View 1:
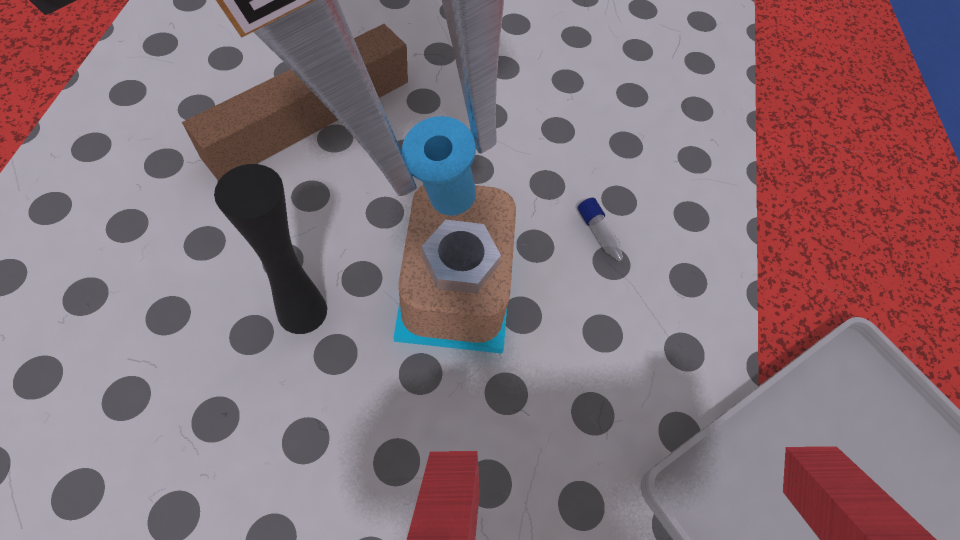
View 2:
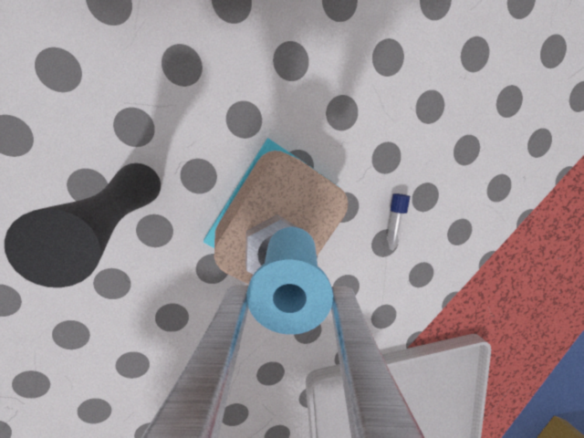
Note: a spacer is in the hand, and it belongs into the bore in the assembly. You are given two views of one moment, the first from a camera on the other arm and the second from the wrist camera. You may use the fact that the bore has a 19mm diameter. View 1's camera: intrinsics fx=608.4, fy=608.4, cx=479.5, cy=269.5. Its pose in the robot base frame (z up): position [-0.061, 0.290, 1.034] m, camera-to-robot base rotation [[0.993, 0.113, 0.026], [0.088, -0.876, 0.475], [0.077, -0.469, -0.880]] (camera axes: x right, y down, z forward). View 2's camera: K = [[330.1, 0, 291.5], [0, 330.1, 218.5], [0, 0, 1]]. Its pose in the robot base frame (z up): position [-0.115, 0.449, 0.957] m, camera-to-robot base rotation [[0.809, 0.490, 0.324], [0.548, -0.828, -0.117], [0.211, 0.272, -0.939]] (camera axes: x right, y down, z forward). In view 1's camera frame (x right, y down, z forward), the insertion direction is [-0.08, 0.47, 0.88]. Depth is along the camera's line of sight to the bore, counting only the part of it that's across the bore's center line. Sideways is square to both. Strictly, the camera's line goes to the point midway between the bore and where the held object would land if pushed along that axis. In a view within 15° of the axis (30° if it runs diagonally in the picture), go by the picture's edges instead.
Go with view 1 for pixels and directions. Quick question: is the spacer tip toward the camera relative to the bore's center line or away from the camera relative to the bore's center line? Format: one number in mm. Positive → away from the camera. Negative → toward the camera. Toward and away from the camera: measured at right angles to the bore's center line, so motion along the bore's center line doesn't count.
+10.4
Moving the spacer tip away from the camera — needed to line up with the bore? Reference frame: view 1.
No
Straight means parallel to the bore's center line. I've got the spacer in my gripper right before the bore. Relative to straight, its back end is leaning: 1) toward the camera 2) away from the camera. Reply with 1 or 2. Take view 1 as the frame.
1
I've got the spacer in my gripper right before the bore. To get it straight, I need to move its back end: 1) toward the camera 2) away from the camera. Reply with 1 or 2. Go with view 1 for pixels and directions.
2
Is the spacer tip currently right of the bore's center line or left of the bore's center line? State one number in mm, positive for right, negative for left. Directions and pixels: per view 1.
-5.2
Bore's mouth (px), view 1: (461, 250)
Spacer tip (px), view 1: (452, 193)
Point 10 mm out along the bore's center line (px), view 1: (462, 238)
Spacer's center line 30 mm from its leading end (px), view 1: (440, 153)
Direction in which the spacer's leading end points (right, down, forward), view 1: [0.10, 0.33, 0.94]
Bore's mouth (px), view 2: (278, 253)
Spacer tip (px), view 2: (291, 249)
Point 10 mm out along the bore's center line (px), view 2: (282, 262)
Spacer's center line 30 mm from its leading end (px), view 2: (289, 291)
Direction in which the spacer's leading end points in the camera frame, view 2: [0.02, -0.33, 0.94]
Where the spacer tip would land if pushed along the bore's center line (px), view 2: (280, 229)
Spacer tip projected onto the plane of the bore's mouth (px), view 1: (450, 228)
